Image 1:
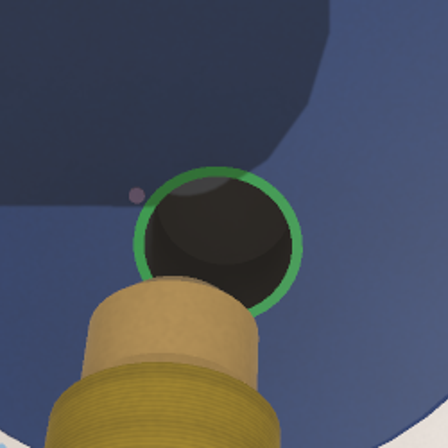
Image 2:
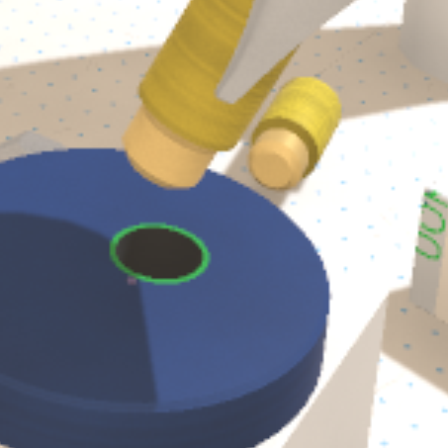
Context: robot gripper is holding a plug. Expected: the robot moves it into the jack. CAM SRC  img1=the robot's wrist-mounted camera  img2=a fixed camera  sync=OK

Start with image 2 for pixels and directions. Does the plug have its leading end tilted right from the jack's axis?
no
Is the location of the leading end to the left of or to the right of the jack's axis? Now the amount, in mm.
left, 2 mm
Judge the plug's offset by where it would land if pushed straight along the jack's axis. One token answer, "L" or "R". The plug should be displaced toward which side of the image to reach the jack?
R
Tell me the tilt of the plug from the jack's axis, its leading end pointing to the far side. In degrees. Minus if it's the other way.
-4.5
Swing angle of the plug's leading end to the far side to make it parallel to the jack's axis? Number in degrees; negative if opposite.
4.5
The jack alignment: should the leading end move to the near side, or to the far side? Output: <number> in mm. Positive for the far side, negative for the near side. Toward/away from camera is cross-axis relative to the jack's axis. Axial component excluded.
3
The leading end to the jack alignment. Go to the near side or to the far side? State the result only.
far side
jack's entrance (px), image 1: [218, 246]
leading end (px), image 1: [175, 313]
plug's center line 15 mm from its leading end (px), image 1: [164, 440]
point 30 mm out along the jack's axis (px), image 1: [198, 374]
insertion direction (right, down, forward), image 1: [0.01, -0.20, 0.98]
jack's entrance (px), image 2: [159, 252]
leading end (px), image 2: [154, 168]
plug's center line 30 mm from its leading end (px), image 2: [226, 51]
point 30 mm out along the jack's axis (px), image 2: [168, 129]
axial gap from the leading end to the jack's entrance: 23 mm
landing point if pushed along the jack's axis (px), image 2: [147, 261]
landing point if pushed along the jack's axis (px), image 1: [193, 224]
